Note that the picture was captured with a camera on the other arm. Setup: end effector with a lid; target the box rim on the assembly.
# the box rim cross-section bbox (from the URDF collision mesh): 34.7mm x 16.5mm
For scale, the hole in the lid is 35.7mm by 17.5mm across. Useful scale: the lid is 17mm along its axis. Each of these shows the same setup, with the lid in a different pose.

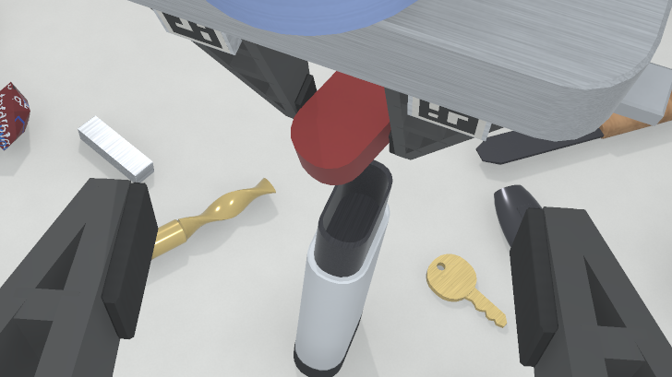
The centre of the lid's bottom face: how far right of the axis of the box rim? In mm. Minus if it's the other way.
-4.5

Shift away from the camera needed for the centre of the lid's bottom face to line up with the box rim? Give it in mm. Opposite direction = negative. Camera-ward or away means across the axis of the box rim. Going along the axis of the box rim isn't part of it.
-7.0

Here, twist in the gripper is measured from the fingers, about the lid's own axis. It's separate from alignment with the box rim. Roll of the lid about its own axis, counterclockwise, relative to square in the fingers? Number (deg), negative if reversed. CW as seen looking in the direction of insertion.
-20
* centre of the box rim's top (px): (356, 201)
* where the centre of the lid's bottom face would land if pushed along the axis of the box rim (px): (346, 180)
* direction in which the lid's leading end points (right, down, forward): [0.09, 0.30, 0.95]

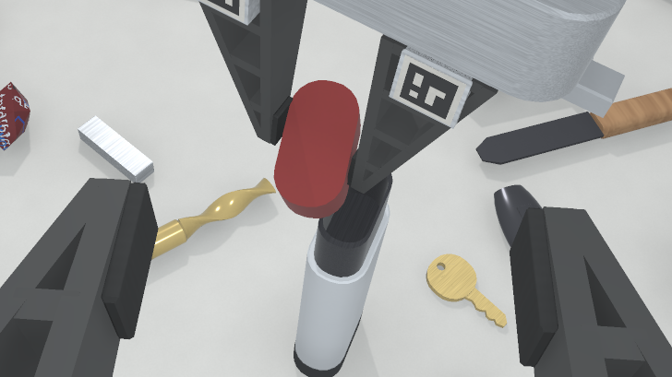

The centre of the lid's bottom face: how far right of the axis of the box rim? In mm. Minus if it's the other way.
-13.2

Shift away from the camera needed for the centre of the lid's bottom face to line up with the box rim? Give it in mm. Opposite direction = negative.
-9.2

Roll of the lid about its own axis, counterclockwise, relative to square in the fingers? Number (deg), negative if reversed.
17
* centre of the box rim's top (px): (356, 201)
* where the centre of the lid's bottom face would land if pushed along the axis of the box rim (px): (319, 170)
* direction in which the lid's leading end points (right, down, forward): [0.08, 0.27, 0.96]

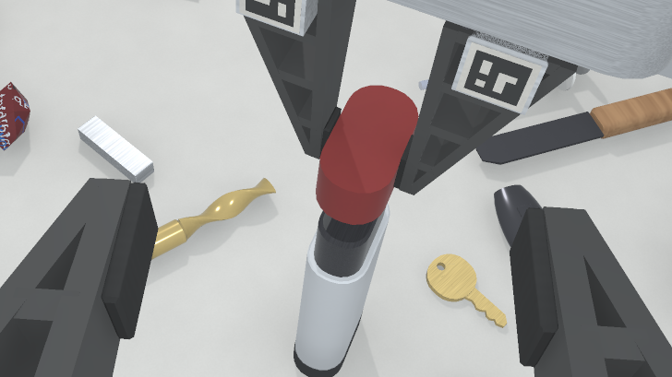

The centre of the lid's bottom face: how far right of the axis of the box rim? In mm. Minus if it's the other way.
0.1

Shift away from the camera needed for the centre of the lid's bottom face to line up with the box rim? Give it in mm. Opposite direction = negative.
-0.3

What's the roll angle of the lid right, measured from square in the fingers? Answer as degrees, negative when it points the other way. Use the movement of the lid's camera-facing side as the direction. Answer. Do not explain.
0
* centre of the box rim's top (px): (356, 201)
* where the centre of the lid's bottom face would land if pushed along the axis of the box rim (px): (356, 200)
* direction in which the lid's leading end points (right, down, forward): [-0.08, 0.58, 0.81]

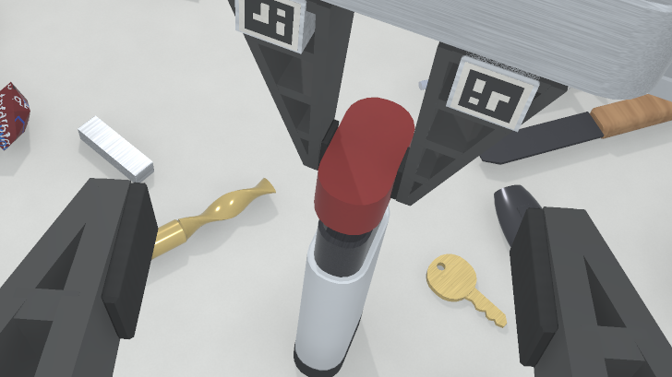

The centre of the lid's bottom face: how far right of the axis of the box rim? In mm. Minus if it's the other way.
0.0

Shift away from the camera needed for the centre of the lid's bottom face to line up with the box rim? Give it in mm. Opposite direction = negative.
0.0

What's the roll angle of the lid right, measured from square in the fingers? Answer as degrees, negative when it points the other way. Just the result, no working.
0
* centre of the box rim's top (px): (356, 201)
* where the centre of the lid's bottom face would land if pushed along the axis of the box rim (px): (356, 201)
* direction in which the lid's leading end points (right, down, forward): [-0.08, 0.57, 0.82]
